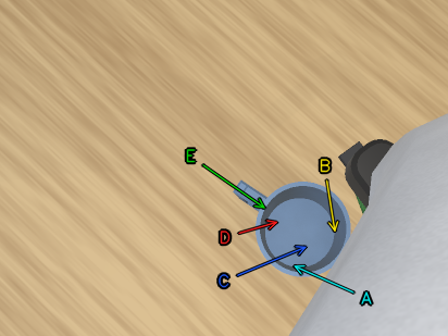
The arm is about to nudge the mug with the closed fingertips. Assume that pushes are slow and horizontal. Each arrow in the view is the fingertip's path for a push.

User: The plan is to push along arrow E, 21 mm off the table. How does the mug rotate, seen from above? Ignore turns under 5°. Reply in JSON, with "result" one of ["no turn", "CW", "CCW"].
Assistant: {"result": "no turn"}
